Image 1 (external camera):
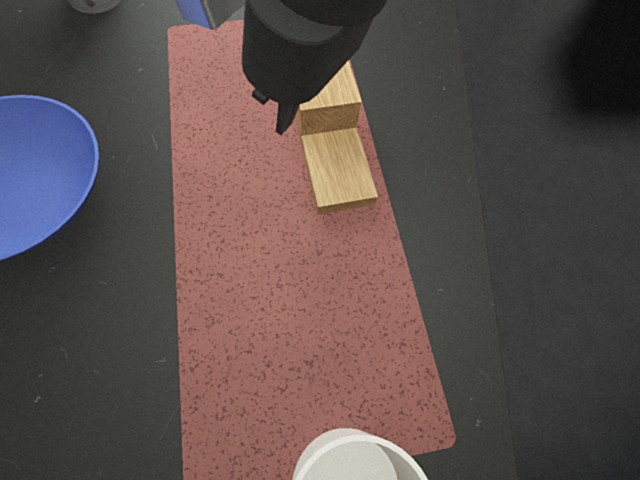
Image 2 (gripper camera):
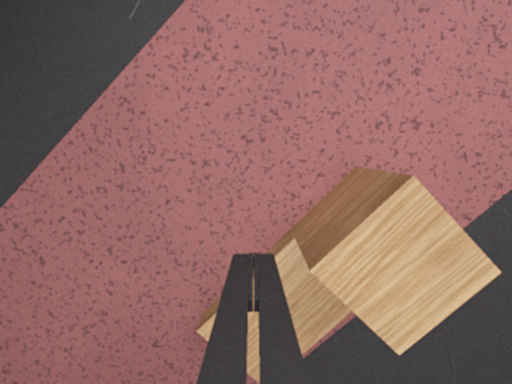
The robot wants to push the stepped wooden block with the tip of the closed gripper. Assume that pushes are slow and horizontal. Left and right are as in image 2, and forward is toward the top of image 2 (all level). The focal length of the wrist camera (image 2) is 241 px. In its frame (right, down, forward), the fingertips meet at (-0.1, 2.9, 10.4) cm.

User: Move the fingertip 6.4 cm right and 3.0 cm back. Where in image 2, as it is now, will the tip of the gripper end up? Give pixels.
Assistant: (393, 318)

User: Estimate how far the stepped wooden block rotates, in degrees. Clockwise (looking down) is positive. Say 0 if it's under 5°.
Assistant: 0

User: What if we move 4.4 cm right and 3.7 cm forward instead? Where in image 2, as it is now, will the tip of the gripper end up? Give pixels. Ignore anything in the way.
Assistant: (362, 173)

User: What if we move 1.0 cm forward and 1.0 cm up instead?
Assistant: (253, 246)

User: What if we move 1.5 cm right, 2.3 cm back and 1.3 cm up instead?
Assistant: (292, 326)

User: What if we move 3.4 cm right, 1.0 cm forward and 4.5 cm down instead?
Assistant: (308, 210)

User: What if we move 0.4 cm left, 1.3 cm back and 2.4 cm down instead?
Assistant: (245, 260)

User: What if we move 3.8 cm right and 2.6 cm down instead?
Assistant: (324, 236)
